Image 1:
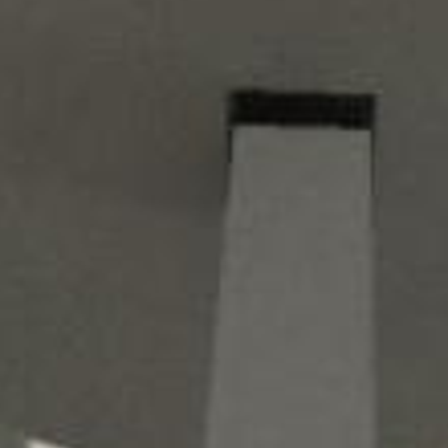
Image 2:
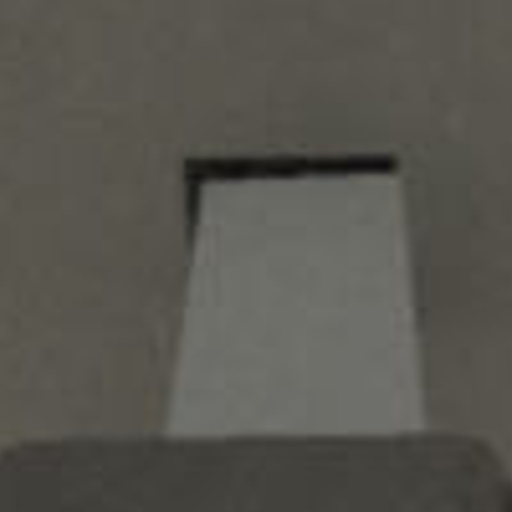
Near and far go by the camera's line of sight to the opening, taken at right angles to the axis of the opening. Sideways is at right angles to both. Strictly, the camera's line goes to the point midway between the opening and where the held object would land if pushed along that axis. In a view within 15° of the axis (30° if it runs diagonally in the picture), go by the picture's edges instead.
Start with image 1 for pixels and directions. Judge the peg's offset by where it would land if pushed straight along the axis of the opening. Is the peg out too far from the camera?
Yes
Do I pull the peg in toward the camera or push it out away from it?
Pull it in toward the camera, 1 mm.
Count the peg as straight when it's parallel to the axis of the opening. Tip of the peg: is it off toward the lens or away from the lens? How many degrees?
Toward the lens, 6°
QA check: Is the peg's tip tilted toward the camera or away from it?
The tip is tilted 6° toward the camera.
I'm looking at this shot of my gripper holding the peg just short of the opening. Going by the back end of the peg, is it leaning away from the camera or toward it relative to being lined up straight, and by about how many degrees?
Away from the camera, 6°
